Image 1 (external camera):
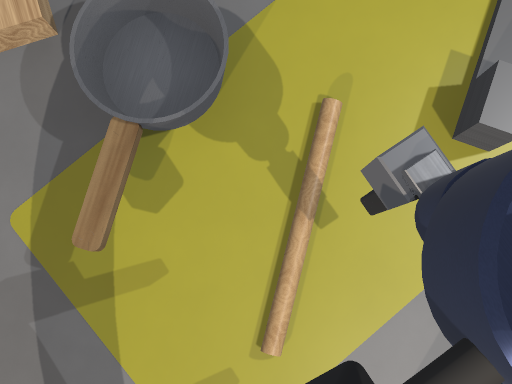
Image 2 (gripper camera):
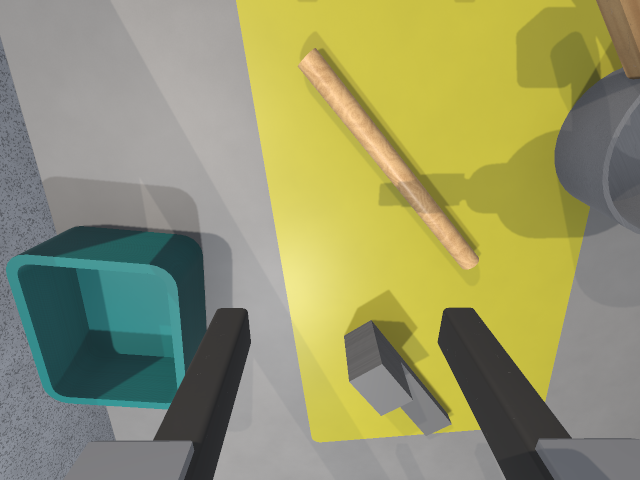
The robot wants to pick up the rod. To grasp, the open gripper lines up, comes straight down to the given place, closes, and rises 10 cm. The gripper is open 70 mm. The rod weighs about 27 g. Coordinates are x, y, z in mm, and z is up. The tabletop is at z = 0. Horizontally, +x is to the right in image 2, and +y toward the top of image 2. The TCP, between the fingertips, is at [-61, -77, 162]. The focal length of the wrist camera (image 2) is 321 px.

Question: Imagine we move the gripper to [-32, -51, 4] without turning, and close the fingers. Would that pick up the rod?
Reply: No.
